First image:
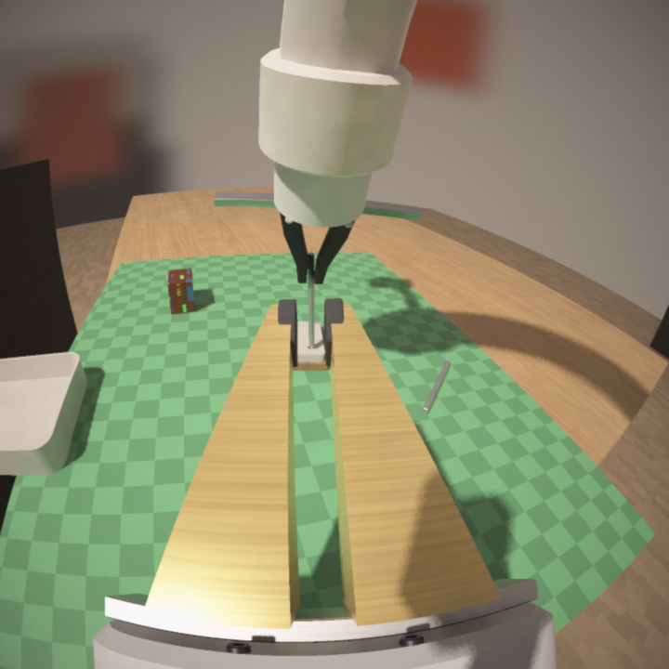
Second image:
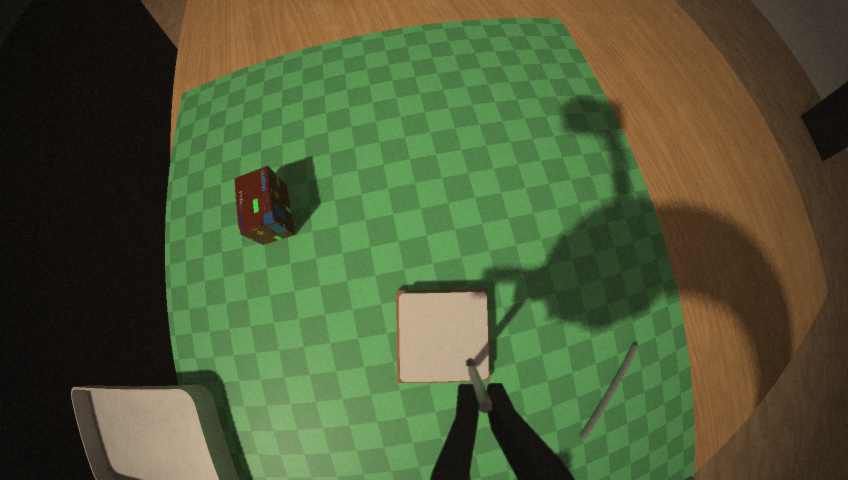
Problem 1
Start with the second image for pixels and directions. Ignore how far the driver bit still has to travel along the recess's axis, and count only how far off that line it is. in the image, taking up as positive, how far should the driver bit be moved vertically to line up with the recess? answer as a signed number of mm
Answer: +3.7 mm

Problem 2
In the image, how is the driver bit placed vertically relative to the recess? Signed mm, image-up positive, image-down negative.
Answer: -3.7 mm

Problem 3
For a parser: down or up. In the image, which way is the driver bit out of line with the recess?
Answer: down

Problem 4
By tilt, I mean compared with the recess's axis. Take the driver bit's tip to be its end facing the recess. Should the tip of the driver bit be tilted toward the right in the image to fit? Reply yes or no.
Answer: no
